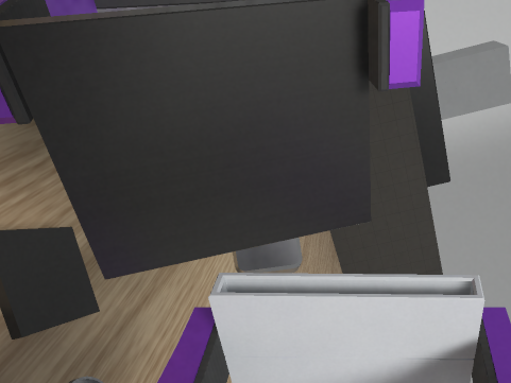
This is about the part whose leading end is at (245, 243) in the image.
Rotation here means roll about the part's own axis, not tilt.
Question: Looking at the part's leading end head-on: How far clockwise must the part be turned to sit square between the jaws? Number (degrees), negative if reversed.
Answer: -7
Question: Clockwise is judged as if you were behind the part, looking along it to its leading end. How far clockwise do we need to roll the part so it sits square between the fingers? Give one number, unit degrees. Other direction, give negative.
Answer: 7
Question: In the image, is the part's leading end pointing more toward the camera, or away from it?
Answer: Away
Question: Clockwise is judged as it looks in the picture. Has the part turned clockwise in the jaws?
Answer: No
